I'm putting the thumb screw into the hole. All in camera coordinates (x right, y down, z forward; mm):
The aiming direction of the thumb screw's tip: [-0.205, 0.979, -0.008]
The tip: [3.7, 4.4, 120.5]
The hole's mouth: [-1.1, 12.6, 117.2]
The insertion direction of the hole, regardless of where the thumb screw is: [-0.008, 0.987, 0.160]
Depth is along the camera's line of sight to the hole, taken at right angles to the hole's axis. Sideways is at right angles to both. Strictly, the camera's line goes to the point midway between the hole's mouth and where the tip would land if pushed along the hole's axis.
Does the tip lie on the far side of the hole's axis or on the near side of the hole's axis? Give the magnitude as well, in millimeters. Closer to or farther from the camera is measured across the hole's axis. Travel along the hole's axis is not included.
far side, 5 mm

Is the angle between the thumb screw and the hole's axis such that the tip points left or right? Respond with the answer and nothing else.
left

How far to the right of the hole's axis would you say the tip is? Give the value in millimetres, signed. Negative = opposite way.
+5

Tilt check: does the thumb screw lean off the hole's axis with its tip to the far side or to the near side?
near side
